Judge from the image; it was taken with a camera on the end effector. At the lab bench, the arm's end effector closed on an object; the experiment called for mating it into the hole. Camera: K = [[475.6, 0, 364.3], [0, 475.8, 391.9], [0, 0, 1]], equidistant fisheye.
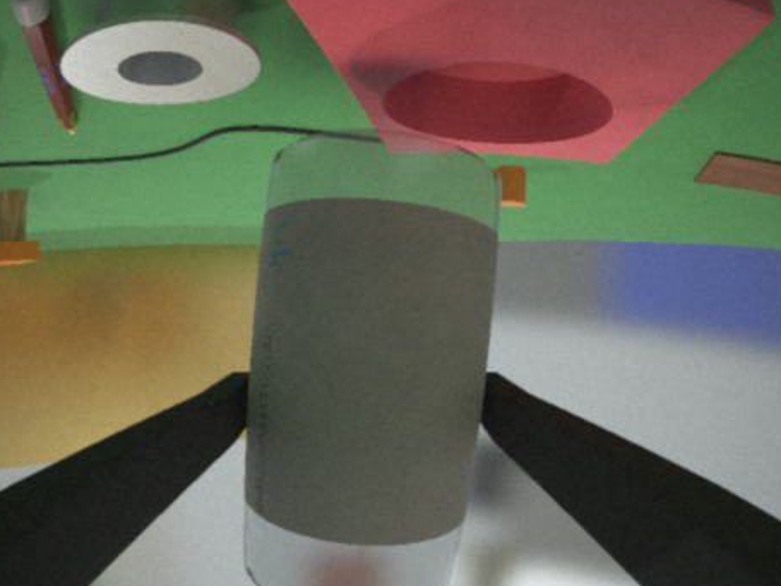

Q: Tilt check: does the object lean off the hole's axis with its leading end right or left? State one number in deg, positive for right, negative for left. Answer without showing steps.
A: 3
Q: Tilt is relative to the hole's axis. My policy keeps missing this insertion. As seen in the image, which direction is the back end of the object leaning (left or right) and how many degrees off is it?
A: Left, 3 degrees
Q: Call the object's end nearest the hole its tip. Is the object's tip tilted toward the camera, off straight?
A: No.
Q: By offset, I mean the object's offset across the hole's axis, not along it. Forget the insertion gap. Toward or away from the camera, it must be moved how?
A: Away from the camera
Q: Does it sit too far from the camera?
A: No.
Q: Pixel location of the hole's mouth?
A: [497, 111]
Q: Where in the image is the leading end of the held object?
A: [386, 171]
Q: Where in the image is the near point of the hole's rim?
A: [512, 62]
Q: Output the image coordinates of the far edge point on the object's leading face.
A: [396, 200]
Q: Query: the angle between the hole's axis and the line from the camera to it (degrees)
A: 69
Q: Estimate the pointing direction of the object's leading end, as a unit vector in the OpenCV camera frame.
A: [0.09, -0.99, -0.13]
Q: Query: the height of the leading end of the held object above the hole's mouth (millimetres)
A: 20
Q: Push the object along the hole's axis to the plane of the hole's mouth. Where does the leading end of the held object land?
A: [388, 97]
